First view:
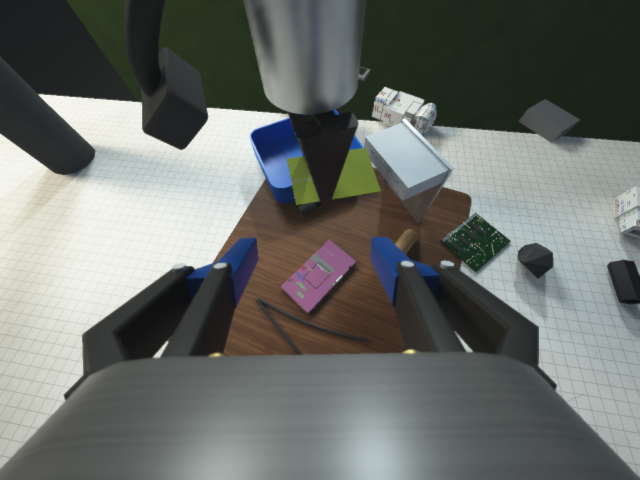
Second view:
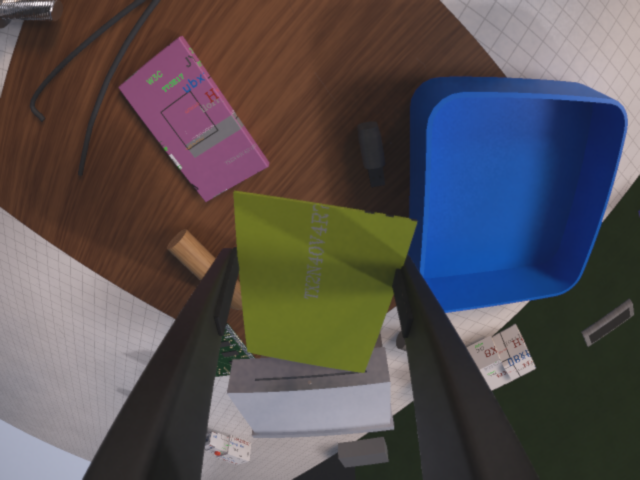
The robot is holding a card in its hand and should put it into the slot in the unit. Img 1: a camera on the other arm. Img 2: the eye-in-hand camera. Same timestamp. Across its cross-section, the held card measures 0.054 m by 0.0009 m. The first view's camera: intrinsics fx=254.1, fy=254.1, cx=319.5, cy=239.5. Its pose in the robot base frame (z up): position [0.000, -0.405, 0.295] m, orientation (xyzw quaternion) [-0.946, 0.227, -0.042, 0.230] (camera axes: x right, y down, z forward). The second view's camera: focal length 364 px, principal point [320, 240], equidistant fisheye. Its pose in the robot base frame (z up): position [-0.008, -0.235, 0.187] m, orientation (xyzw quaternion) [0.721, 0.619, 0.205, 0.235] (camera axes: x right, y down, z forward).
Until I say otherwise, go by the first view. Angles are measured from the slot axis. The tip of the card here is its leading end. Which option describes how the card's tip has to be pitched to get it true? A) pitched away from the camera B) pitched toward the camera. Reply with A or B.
A
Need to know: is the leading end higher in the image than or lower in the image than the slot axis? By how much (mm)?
0 mm
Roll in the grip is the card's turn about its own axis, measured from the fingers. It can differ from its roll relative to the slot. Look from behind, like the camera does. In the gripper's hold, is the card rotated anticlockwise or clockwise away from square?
It's rotated clockwise by 9 degrees.
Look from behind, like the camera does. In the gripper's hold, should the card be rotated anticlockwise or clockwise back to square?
It should be rotated anticlockwise by 9 degrees.
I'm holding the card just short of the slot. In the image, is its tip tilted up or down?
Down
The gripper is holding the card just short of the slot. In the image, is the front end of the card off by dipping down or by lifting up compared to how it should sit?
down
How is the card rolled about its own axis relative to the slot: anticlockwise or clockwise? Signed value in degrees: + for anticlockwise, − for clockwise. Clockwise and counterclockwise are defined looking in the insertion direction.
-9
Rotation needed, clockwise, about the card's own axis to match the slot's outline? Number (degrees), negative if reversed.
-9
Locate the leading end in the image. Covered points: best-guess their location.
[373, 168]
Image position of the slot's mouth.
[383, 165]
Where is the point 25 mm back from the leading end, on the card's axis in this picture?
[350, 172]
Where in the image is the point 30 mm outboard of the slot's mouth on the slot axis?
[358, 175]
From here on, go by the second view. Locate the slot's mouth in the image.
[309, 376]
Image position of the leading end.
[305, 363]
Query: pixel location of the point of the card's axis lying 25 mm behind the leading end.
[309, 331]
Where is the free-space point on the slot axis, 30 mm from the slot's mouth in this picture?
[297, 338]
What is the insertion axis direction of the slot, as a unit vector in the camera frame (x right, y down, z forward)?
[0.15, 0.80, 0.59]
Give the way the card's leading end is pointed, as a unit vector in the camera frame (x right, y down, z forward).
[-0.09, 0.76, 0.64]
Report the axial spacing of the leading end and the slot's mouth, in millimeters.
12 mm
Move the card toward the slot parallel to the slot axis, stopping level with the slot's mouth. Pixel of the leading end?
[309, 376]
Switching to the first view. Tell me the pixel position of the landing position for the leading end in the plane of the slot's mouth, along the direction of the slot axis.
[383, 164]
